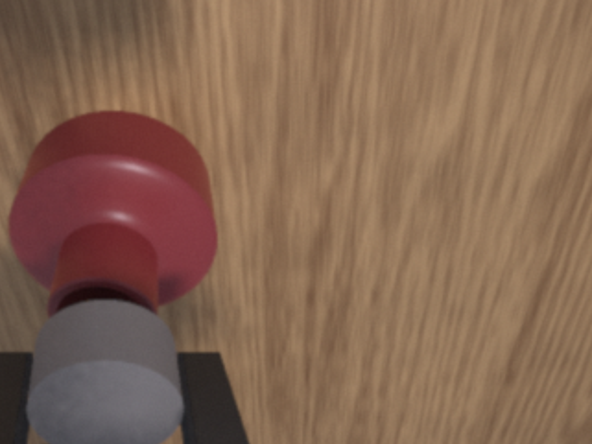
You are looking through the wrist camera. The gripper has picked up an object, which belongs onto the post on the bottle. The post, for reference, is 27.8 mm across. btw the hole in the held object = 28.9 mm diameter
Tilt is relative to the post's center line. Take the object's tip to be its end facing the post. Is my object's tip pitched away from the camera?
Yes.
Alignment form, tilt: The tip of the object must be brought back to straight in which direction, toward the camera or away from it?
The tip must be brought back 3° toward the camera.
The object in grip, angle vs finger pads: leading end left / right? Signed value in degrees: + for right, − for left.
0
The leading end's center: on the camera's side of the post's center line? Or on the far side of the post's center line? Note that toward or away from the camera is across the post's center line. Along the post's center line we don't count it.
camera's side
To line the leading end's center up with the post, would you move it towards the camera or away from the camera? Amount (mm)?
3 mm away
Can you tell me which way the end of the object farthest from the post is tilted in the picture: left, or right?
Right
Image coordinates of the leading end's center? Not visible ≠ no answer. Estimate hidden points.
[105, 348]
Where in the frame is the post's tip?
[101, 318]
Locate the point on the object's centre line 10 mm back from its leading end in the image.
[105, 393]
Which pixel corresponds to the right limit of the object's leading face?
[173, 352]
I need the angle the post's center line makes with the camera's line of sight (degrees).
54
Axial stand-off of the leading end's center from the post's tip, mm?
9 mm
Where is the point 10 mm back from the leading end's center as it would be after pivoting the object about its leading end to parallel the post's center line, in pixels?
[100, 393]
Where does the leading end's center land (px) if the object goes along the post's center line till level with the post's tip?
[108, 312]
